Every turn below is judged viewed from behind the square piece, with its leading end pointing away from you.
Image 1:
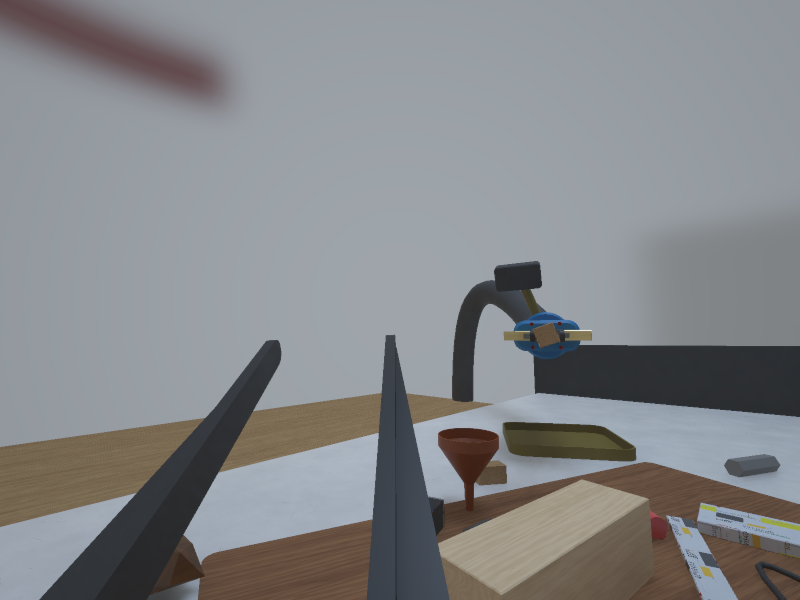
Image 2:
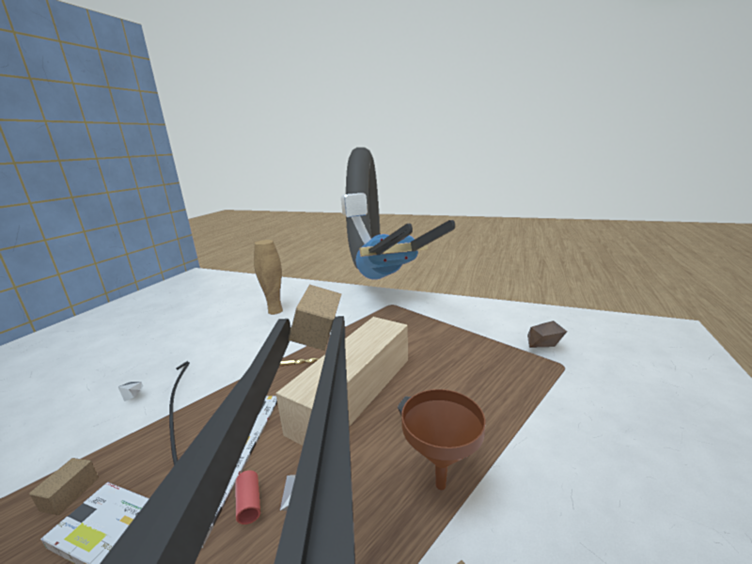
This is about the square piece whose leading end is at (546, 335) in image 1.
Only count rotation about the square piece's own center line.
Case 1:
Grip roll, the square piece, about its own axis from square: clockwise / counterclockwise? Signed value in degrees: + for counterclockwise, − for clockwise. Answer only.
-20
